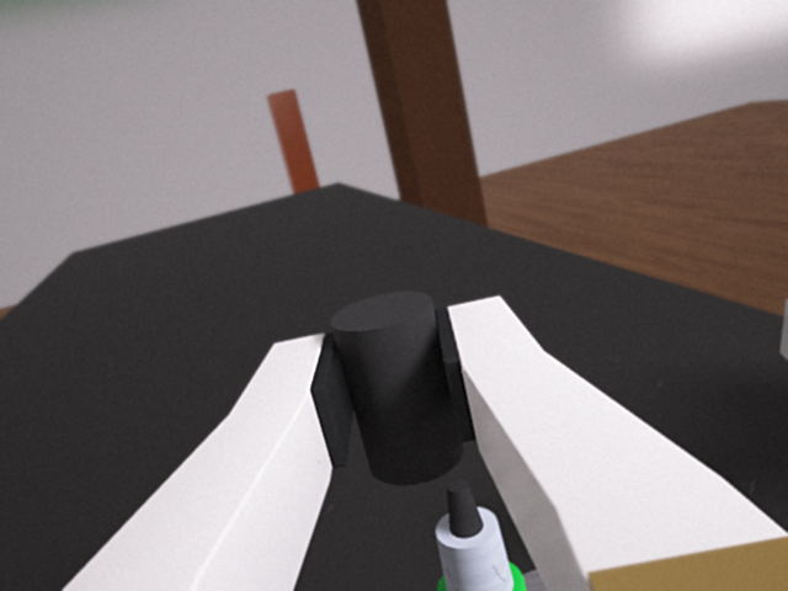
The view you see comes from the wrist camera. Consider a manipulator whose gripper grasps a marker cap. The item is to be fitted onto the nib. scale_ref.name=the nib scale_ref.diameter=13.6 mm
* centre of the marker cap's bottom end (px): [416, 457]
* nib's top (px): [457, 485]
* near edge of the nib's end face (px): [458, 491]
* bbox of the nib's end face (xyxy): [446, 478, 467, 491]
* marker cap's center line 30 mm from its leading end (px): [380, 310]
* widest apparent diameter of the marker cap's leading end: 96 px
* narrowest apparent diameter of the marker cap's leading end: 51 px
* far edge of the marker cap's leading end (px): [412, 433]
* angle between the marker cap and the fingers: 90°
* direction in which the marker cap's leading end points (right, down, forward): [0.22, 0.93, 0.29]
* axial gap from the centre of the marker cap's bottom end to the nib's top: 7.9 mm
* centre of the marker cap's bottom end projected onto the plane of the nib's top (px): [425, 492]
